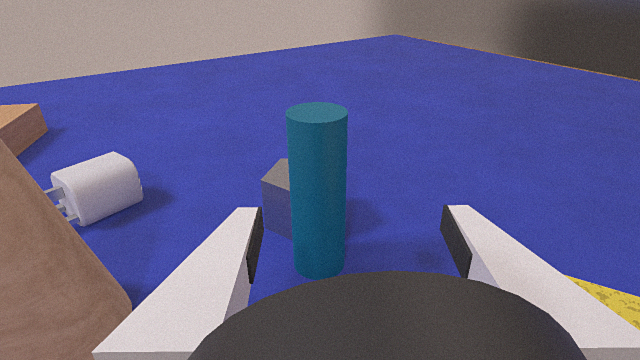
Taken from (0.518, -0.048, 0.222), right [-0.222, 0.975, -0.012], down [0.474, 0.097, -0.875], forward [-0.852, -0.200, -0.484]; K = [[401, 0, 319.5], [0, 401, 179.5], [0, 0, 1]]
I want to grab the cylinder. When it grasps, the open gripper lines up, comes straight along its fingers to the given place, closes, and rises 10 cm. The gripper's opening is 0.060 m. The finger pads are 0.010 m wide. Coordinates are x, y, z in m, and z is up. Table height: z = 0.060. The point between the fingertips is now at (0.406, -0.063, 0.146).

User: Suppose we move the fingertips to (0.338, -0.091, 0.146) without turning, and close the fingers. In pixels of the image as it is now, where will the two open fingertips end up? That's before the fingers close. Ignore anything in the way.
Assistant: (258, 134) and (379, 133)

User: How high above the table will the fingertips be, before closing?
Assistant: 0.086 m

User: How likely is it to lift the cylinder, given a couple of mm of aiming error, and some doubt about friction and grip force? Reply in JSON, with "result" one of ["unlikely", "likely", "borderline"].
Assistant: {"result": "borderline"}

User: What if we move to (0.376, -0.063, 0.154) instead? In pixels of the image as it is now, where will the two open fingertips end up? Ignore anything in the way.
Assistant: (288, 158) and (441, 156)

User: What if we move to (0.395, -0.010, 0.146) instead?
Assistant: (424, 218) and (604, 216)

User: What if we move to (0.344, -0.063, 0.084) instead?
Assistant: (311, 248) and (421, 247)

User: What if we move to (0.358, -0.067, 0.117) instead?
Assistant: (294, 210) and (420, 209)

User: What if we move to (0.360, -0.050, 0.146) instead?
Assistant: (330, 161) and (470, 160)

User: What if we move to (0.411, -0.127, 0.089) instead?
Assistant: (129, 318) and (269, 316)
